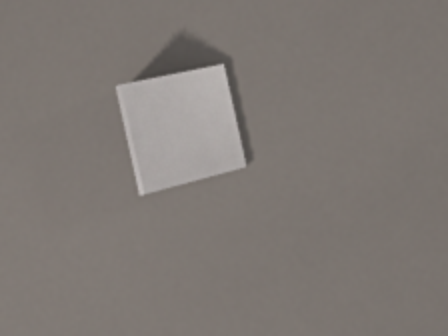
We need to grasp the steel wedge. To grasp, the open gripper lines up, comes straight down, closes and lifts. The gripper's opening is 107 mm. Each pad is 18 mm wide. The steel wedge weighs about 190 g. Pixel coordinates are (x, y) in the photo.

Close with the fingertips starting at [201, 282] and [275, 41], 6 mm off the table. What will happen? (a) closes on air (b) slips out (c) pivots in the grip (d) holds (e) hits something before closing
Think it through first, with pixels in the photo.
Way in: clear.
The fingers overlap it by 4 mm from their tips.
They meet a corner or a slope.
That's too steep for friction to hold.
Answer: b
